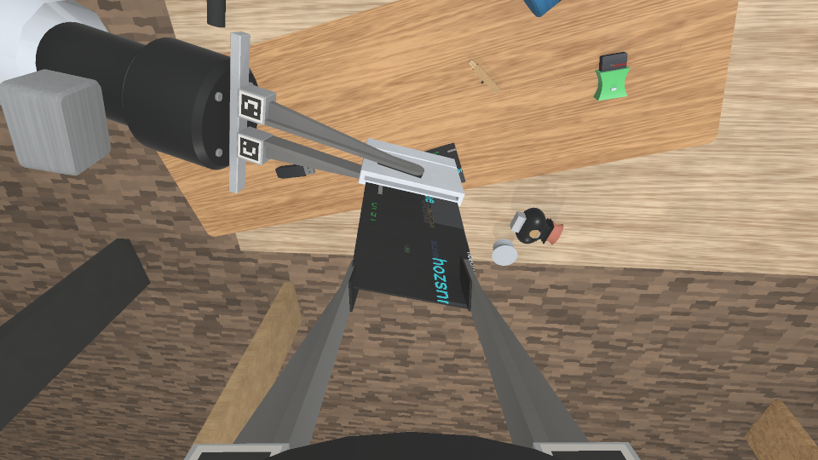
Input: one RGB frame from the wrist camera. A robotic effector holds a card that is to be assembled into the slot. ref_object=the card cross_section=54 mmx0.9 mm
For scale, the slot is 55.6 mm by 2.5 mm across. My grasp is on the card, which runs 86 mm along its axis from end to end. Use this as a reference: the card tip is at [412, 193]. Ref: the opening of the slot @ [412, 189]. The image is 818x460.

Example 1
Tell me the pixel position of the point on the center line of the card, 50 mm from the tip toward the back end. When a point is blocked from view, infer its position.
[415, 244]

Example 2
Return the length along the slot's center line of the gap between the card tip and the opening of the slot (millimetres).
4 mm

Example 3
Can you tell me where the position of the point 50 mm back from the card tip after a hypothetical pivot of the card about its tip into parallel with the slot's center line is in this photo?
[415, 244]

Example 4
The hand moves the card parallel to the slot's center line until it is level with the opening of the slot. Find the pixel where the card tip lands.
[412, 190]

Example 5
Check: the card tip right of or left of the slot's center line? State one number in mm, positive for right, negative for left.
0

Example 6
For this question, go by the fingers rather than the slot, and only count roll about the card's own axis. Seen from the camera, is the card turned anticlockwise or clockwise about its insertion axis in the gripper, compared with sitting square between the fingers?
Clockwise

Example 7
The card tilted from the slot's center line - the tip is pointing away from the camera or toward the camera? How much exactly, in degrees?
0°
